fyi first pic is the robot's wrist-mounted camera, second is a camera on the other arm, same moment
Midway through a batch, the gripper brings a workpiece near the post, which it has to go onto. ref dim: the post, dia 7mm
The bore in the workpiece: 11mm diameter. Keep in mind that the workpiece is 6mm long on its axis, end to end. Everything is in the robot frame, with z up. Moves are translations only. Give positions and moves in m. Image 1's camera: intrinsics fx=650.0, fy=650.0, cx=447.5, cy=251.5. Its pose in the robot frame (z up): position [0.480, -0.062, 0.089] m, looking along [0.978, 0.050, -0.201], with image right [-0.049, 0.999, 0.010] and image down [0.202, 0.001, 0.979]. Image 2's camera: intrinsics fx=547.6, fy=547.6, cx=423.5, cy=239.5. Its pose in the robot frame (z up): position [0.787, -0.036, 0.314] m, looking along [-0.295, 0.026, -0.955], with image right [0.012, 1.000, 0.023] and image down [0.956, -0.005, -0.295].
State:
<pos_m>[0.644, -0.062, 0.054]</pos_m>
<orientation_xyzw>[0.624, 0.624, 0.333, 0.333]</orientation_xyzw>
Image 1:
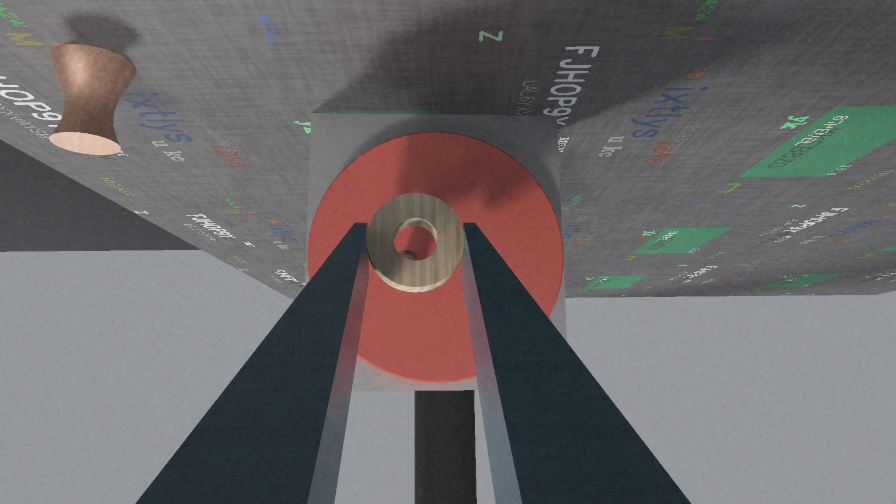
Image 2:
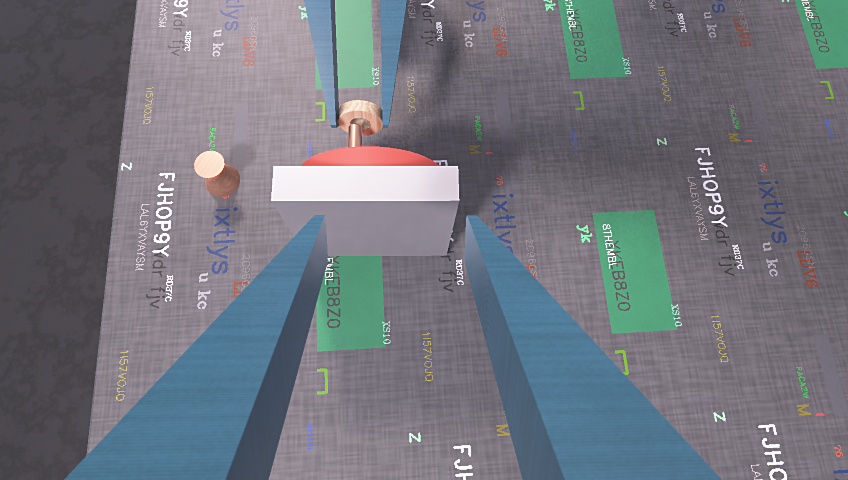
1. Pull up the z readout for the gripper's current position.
0.054

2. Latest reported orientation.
[0.624, 0.624, 0.333, 0.333]
